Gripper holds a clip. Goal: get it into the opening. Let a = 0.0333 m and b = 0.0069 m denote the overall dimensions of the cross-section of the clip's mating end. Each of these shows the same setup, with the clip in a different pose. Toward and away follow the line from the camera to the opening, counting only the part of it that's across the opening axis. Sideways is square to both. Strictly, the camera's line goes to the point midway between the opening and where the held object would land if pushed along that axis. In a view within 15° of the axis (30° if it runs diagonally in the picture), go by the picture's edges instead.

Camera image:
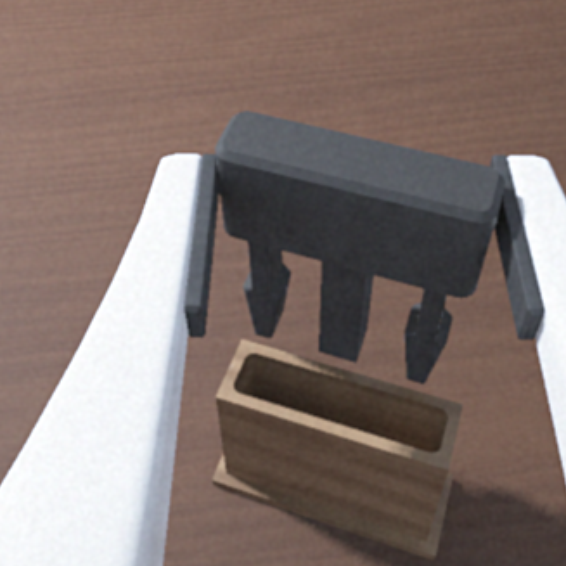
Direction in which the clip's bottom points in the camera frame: [0.01, 0.66, 0.75]
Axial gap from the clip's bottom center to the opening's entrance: 0 mm

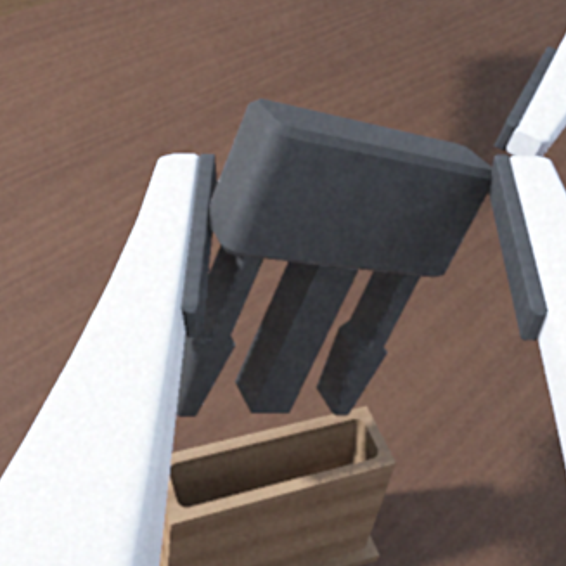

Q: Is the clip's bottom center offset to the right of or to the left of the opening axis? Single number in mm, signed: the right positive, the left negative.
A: -4
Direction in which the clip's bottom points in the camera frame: [-0.36, 0.86, 0.37]
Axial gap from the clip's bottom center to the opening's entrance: 15 mm

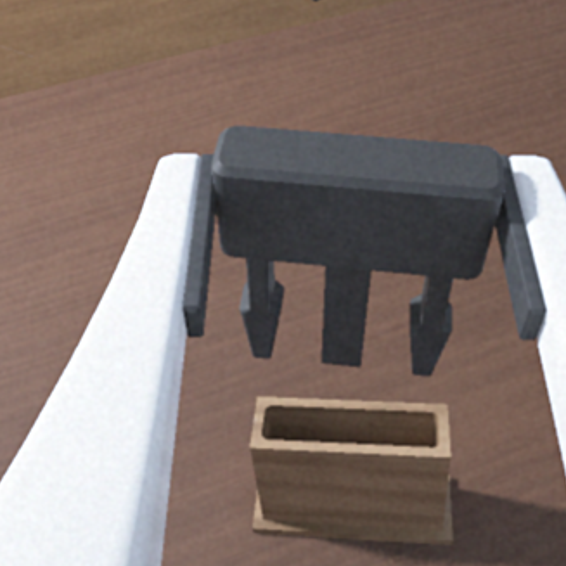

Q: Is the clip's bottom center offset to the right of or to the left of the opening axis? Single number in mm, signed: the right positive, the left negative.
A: -1
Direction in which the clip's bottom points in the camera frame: [0.01, 0.69, 0.72]
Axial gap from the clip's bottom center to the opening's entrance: 29 mm

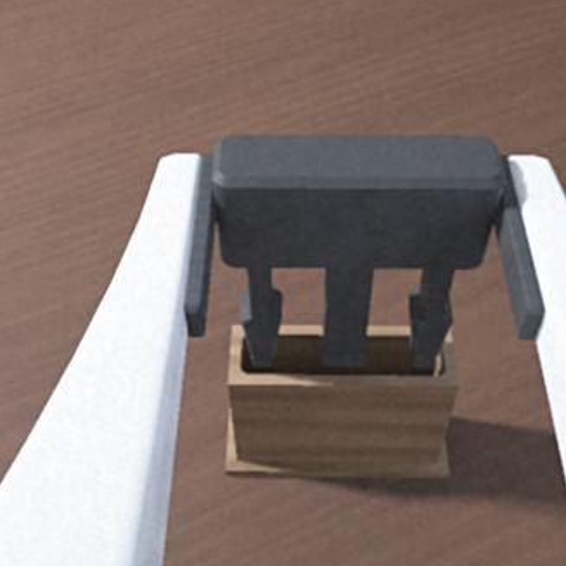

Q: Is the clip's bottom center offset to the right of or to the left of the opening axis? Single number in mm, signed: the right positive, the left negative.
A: 0
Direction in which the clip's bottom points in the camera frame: [0.01, 0.69, 0.72]
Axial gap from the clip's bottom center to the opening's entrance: 2 mm

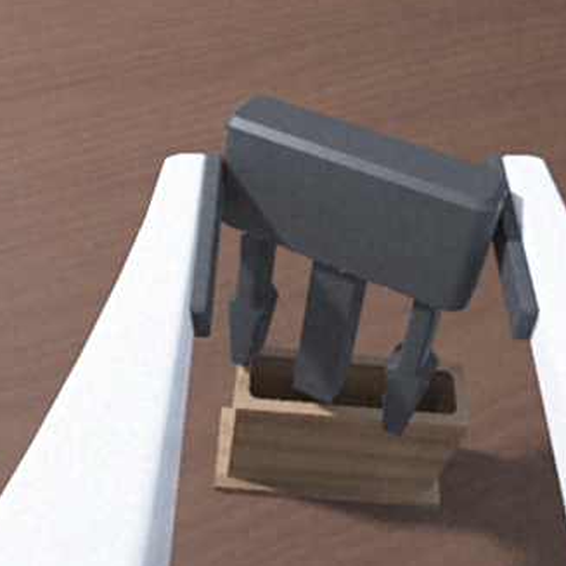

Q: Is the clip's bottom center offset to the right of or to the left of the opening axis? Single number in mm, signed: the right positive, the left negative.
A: -5
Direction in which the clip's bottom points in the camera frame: [-0.10, 0.82, 0.57]
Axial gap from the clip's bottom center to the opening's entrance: 3 mm

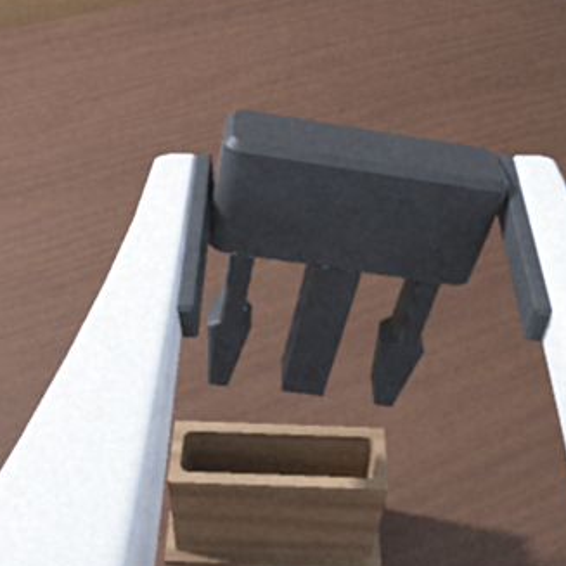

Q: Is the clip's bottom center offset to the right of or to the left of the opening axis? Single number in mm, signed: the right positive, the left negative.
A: 3
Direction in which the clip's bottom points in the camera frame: [-0.18, 0.80, 0.57]
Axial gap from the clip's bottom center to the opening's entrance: 21 mm

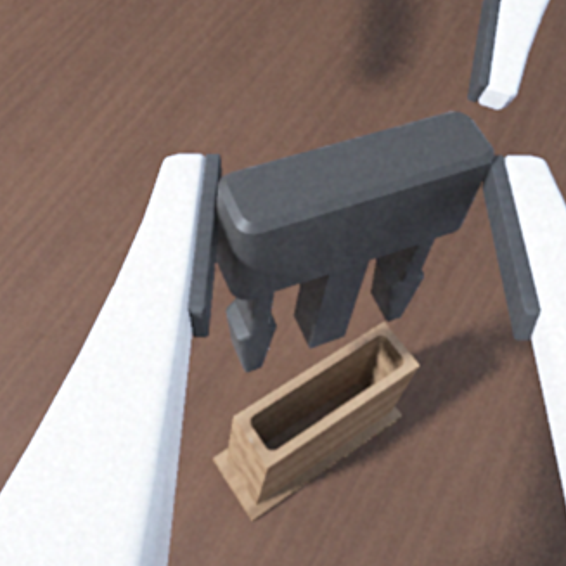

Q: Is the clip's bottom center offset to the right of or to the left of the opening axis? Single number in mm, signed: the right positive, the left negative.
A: -6
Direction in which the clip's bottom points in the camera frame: [-0.09, 0.59, 0.80]
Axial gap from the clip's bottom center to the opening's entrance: 27 mm

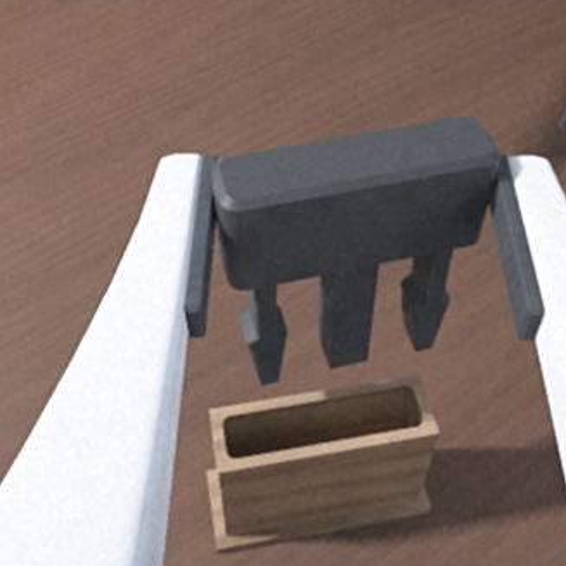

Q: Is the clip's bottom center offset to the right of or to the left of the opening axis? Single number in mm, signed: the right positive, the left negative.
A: 2
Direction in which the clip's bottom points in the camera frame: [0.01, 0.69, 0.72]
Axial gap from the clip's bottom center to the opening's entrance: 12 mm
